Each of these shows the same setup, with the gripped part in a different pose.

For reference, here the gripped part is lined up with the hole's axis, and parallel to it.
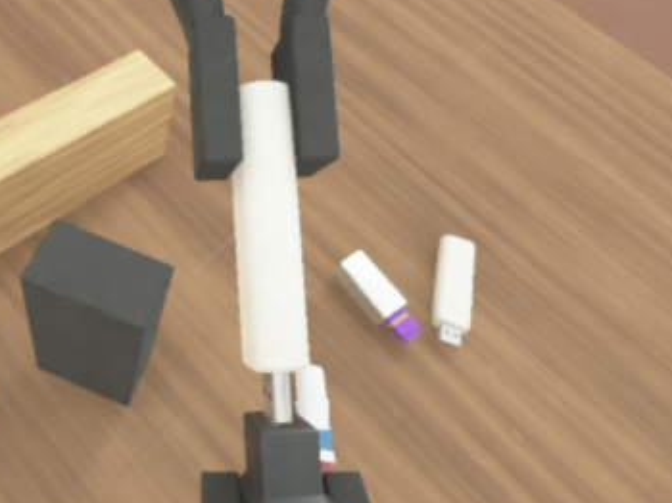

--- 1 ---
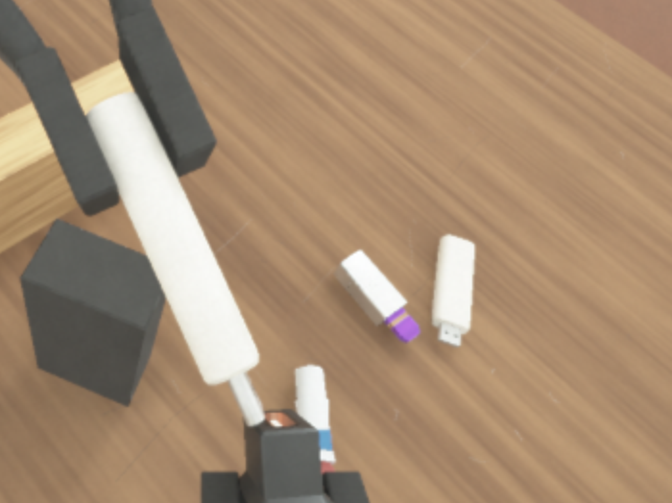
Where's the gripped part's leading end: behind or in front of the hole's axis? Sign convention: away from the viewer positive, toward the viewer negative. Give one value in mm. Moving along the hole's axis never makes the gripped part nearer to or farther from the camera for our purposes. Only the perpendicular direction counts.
-3.0
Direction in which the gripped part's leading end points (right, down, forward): [0.42, 0.90, -0.08]

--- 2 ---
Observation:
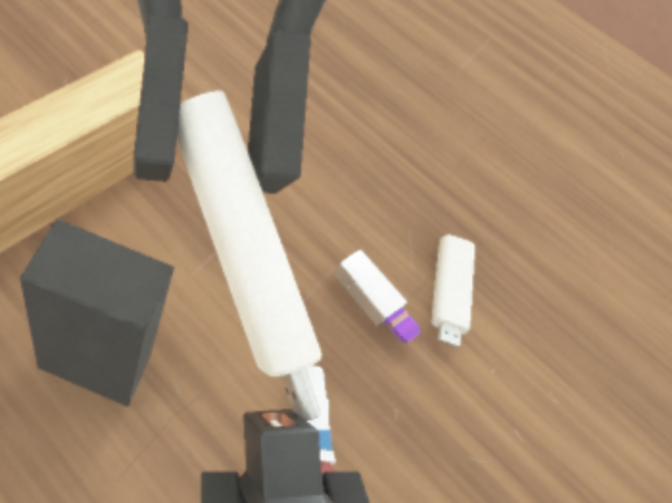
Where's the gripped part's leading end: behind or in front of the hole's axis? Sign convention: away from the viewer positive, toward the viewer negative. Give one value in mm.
1.0
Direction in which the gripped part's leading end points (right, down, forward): [0.33, 0.94, -0.11]

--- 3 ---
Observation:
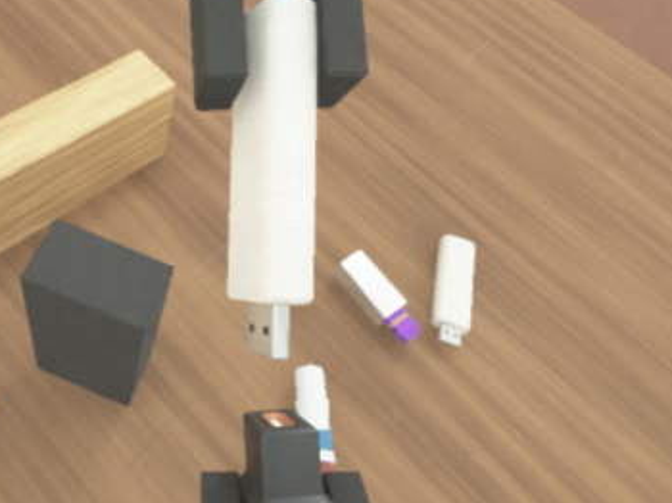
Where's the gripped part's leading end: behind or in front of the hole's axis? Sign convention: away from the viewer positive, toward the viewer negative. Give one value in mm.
-6.0
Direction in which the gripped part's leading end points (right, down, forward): [-0.03, 1.00, -0.09]

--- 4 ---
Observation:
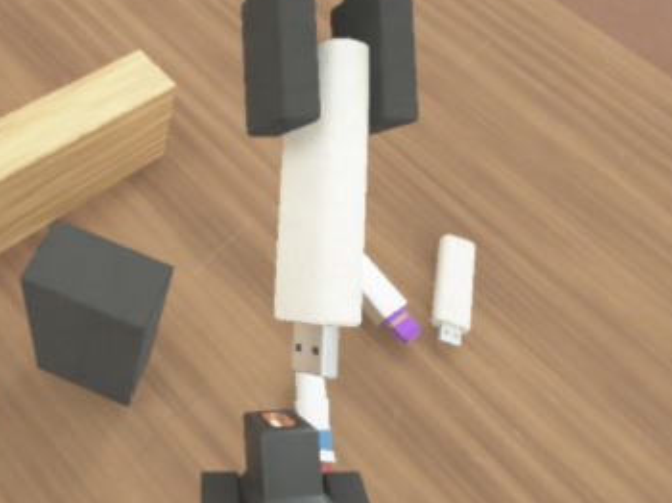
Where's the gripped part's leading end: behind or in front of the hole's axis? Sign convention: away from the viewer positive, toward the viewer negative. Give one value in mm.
-0.2
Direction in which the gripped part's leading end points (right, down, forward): [-0.07, 0.99, -0.13]

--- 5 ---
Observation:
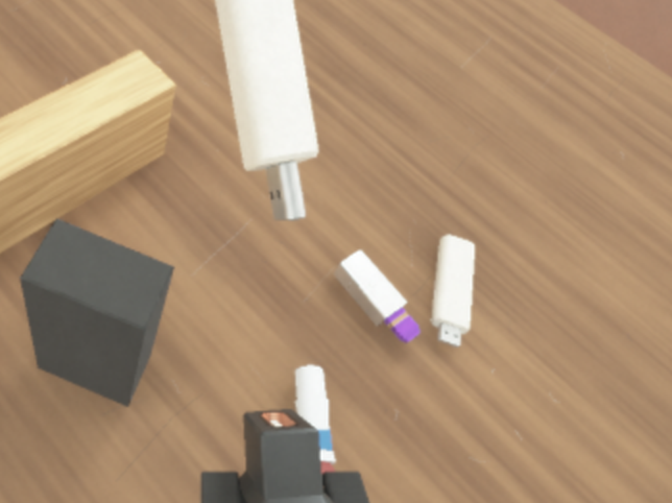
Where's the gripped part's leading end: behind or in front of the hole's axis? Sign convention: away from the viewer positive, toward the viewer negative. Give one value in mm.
-10.7
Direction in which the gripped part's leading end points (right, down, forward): [0.17, 0.99, 0.00]

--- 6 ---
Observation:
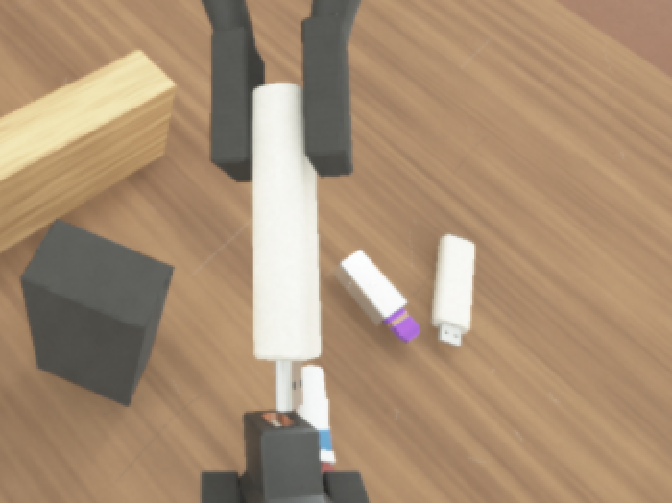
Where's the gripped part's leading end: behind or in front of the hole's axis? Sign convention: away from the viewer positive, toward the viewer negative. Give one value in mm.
2.3
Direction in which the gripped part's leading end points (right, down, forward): [-0.01, 0.99, -0.17]

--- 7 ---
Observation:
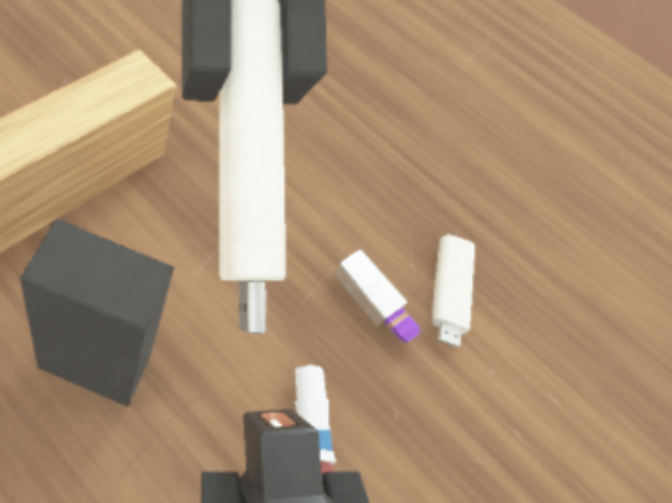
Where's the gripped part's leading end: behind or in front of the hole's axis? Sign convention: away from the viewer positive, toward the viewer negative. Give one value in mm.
-1.2
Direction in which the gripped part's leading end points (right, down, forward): [0.00, 0.99, -0.12]
